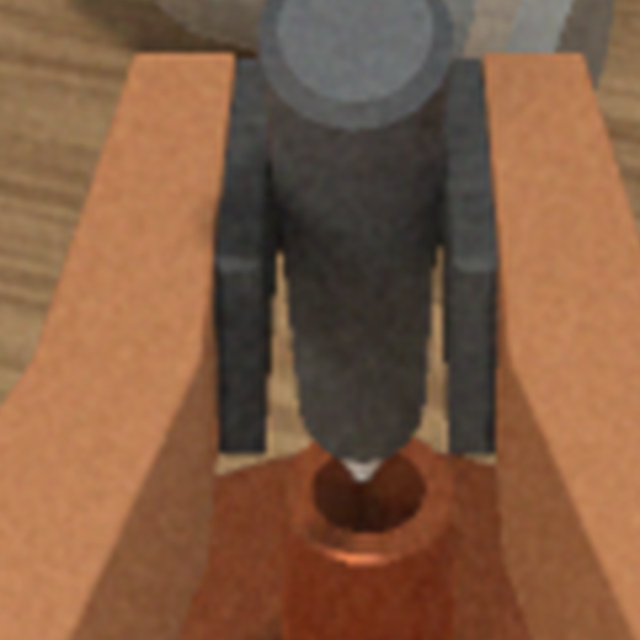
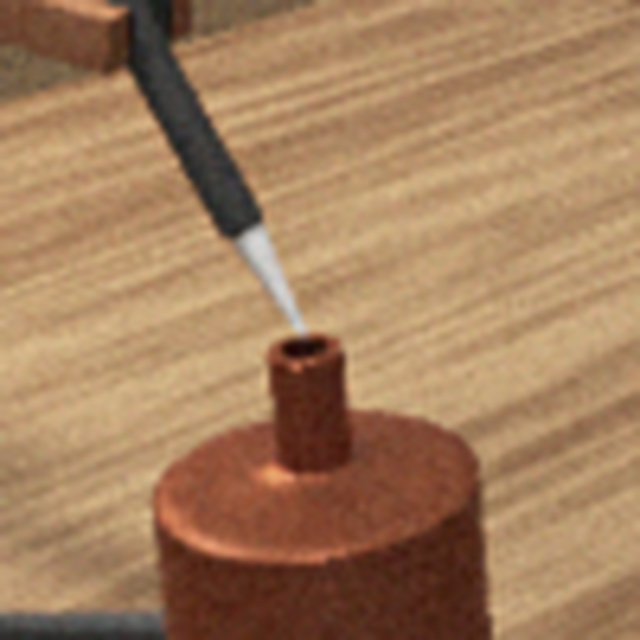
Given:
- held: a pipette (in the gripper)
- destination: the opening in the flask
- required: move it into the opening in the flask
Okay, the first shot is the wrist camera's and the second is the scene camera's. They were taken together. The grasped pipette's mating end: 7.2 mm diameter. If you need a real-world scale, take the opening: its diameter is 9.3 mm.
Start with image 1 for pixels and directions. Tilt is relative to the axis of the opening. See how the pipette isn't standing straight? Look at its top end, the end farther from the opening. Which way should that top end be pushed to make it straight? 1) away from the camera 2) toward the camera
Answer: 1
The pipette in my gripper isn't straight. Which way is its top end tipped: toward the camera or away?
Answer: Toward the camera.
